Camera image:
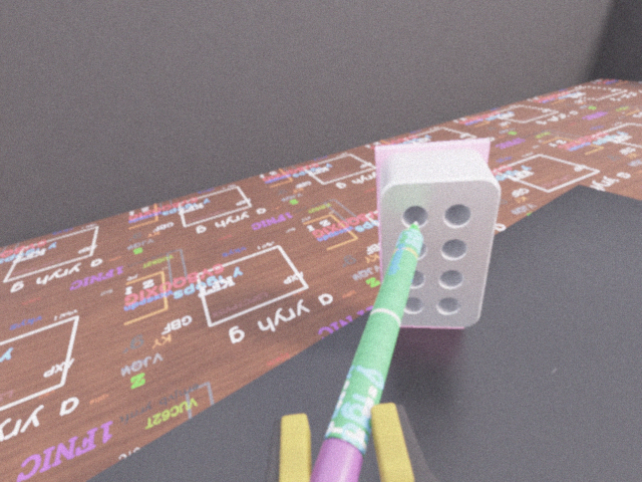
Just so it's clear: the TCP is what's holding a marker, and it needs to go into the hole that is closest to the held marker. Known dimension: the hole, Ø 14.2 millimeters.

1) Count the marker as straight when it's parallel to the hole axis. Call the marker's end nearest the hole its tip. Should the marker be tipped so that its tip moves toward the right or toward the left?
Its tip should move toward the left.
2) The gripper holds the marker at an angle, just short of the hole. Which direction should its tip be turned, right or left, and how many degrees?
Left, 13 degrees
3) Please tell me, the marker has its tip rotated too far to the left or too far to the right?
Too far to the right.
